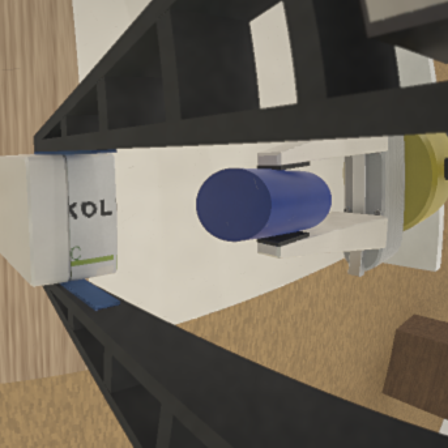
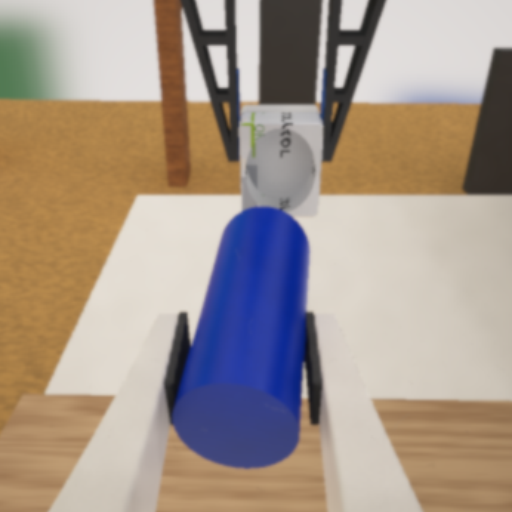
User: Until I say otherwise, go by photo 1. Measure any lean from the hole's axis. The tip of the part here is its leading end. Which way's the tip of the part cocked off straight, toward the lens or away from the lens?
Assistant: Toward
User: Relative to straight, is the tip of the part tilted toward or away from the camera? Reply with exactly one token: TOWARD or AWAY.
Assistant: TOWARD
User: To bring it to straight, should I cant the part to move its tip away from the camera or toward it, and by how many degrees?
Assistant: Tip away from the camera, 10°
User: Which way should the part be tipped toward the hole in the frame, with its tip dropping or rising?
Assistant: dropping
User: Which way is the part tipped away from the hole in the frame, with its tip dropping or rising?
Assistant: rising
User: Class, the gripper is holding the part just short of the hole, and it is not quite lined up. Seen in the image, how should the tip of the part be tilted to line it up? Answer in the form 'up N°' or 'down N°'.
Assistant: down 5°
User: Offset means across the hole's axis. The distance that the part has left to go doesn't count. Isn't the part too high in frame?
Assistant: No
